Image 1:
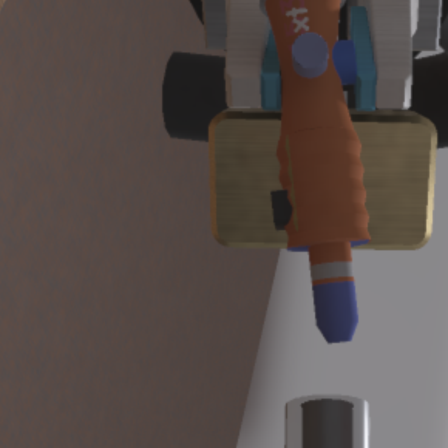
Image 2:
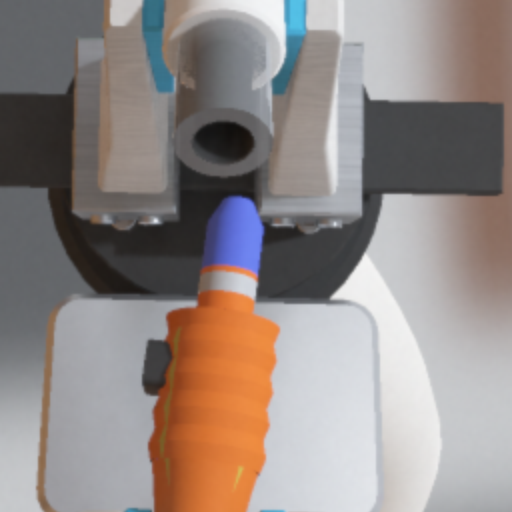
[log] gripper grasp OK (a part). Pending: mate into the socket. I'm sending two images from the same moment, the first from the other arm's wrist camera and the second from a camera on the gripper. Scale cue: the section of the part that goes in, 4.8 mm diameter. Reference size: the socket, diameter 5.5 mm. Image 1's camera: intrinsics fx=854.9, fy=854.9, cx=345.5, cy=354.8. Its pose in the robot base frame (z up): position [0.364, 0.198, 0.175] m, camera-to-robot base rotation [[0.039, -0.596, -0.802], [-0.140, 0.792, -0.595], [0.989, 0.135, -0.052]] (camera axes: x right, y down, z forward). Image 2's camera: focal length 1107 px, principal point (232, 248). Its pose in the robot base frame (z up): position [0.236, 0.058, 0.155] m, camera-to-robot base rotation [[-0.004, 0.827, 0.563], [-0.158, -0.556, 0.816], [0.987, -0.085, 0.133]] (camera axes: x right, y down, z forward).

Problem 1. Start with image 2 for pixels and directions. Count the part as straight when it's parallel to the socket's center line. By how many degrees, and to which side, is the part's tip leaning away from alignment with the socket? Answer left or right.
7 degrees, right
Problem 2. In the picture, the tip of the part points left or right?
right
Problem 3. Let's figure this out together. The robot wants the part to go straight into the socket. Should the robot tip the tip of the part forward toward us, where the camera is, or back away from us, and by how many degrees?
Back away from us, 19 degrees.
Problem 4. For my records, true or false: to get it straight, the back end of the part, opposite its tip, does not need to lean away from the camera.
True
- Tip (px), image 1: (339, 342)
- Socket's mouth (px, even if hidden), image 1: (327, 406)
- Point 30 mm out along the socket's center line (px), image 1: (327, 166)
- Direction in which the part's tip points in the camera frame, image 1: [0.11, 0.99, 0.01]
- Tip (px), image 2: (238, 202)
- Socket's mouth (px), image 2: (223, 143)
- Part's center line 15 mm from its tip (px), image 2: (217, 369)
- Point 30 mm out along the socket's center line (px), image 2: (220, 433)
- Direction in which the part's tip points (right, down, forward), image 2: [0.12, -0.94, 0.33]
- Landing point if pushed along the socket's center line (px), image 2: (238, 139)
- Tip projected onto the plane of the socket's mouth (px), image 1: (339, 407)
